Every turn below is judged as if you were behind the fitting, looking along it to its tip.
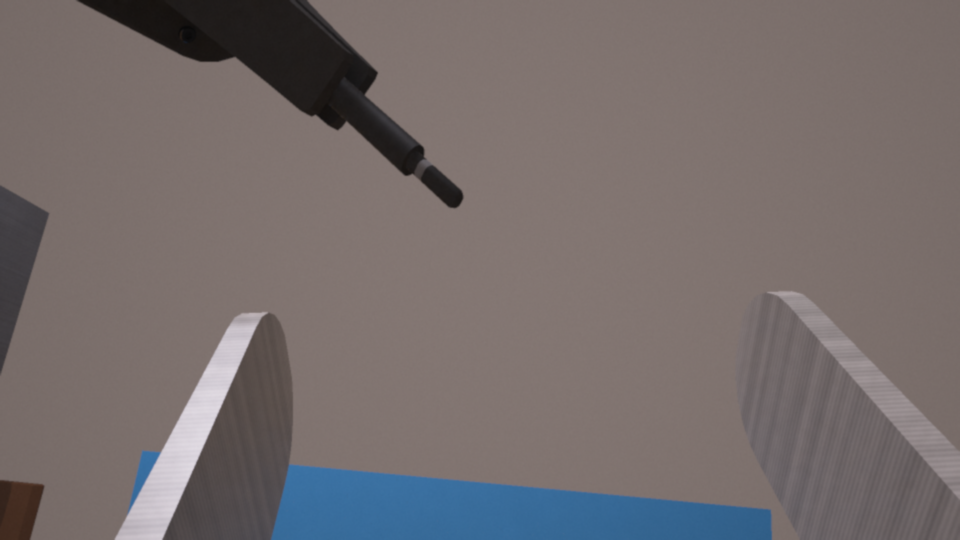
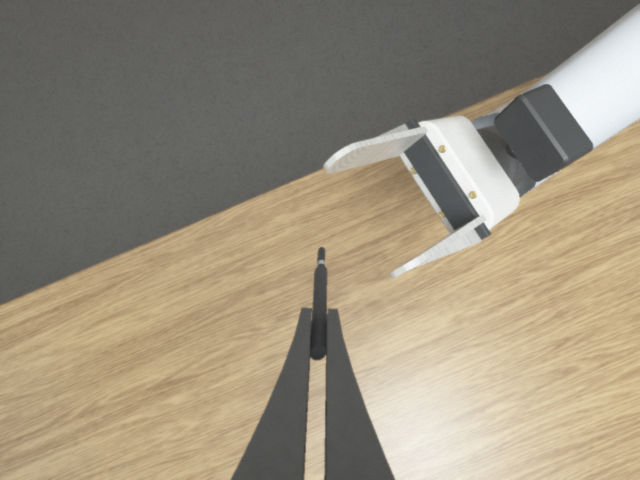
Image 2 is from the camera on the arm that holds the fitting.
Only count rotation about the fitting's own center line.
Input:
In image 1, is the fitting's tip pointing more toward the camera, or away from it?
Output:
Toward
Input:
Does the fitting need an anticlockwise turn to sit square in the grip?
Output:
Yes
